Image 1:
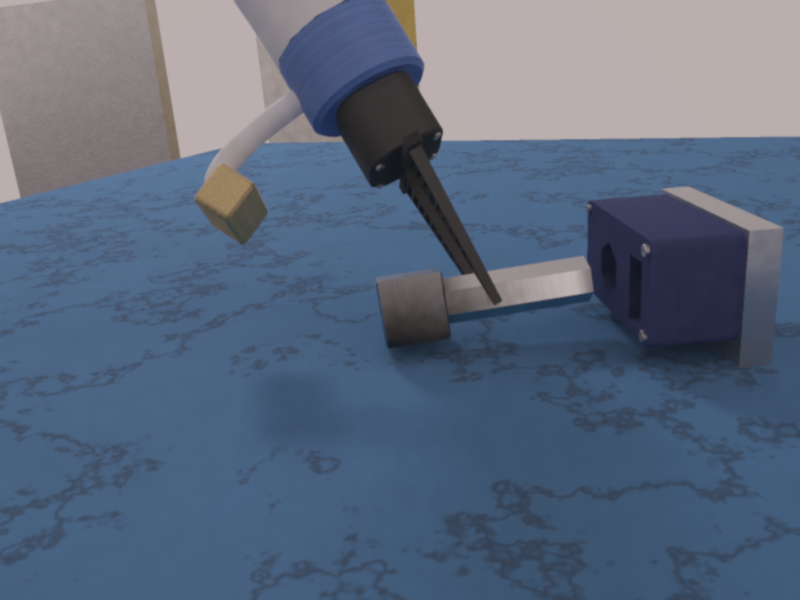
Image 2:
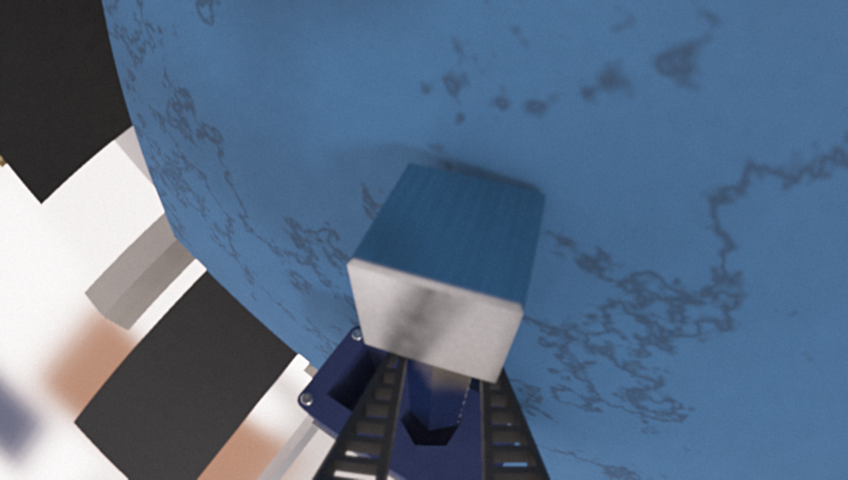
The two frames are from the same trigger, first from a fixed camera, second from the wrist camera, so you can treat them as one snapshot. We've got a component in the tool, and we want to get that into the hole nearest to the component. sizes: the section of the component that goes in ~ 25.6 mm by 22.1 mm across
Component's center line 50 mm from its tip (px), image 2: (443, 358)
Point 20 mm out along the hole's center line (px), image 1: (572, 271)
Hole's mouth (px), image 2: (431, 420)
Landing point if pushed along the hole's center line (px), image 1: (608, 276)
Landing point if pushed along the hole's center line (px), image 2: (437, 411)

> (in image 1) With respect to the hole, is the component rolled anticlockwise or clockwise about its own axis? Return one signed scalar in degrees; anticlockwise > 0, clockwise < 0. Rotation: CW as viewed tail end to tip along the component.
+13
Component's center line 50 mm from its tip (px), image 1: (497, 292)
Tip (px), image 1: (586, 278)

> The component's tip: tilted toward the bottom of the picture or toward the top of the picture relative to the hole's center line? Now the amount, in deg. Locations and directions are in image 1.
Up, 4°

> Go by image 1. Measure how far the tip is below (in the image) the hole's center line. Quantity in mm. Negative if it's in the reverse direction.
+5
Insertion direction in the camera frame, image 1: [1.00, -0.09, 0.03]
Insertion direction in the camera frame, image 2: [0.01, 0.63, 0.78]

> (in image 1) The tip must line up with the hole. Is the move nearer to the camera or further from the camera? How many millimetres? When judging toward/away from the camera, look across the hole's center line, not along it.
Nearer, 2 mm

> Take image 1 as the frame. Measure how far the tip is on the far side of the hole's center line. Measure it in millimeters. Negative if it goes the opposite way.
+2
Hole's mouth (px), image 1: (608, 268)
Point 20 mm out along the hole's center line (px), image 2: (431, 409)
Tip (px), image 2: (437, 405)
